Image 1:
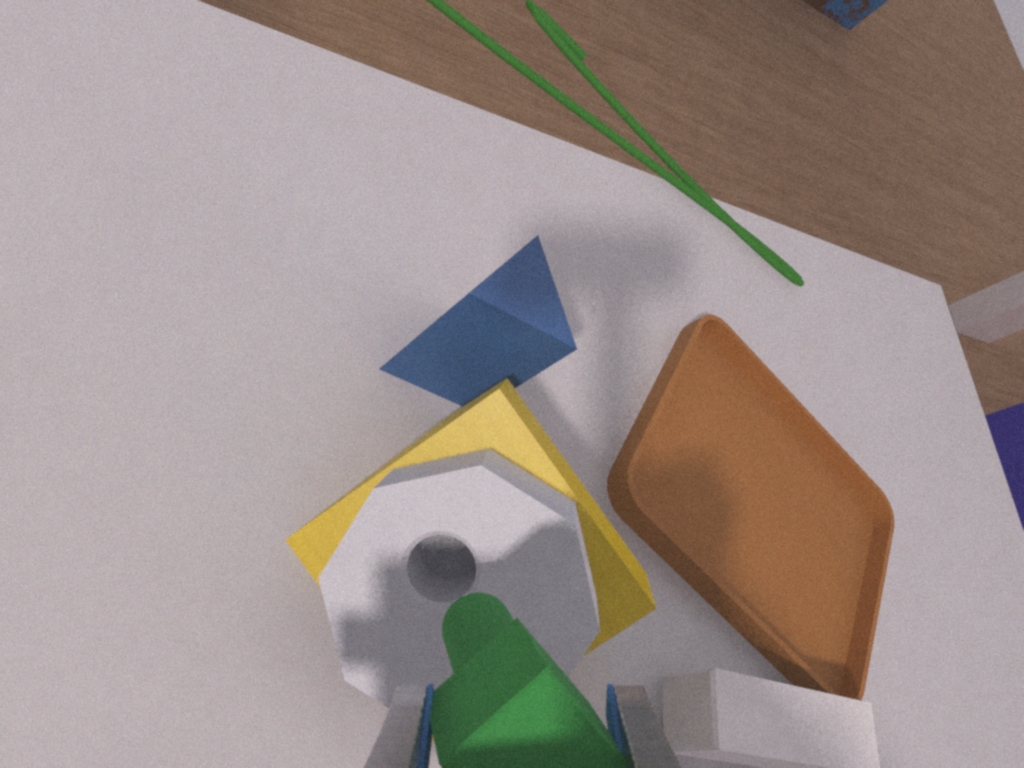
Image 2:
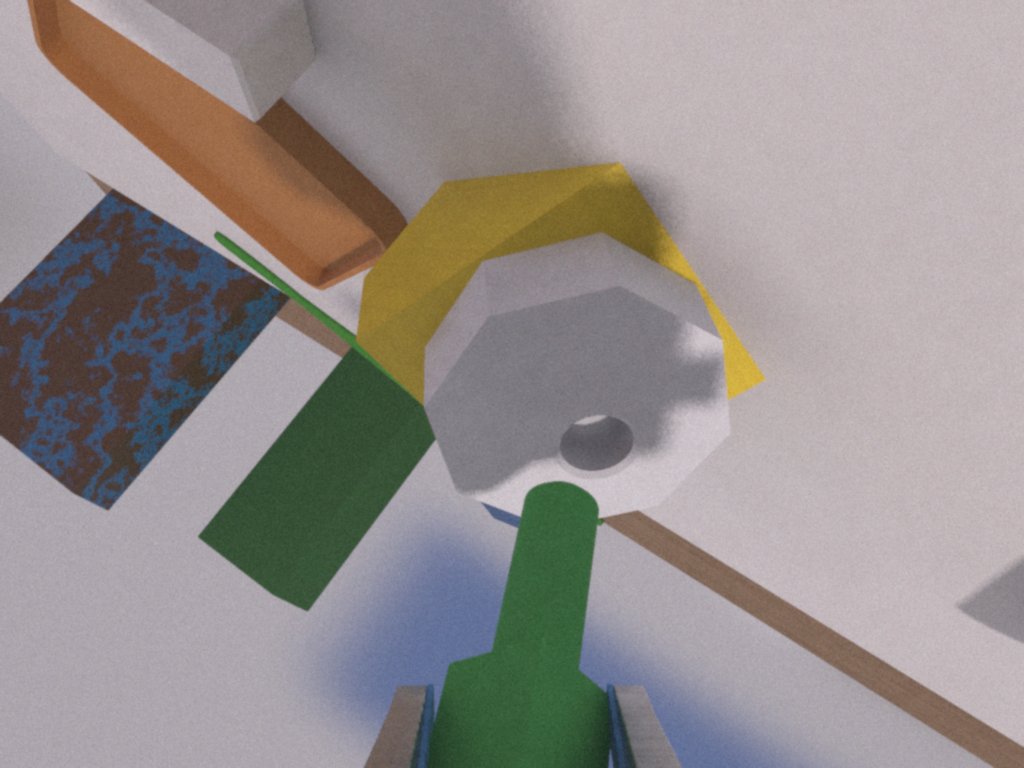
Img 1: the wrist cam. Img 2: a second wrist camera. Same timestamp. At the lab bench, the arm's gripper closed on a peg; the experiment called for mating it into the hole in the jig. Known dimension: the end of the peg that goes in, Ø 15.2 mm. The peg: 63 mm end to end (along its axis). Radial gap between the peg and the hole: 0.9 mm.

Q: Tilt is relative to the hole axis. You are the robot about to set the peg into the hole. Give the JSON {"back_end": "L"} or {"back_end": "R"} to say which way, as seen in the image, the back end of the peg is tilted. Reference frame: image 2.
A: {"back_end": "L"}
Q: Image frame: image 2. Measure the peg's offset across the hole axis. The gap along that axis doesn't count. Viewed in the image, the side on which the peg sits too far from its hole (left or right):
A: Left
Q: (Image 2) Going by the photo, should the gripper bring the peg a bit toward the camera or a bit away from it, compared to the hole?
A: A bit away from the camera, 7.0 mm.
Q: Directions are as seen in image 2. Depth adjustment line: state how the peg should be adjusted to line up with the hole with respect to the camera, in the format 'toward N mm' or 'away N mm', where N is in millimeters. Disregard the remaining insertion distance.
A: away 7.0 mm
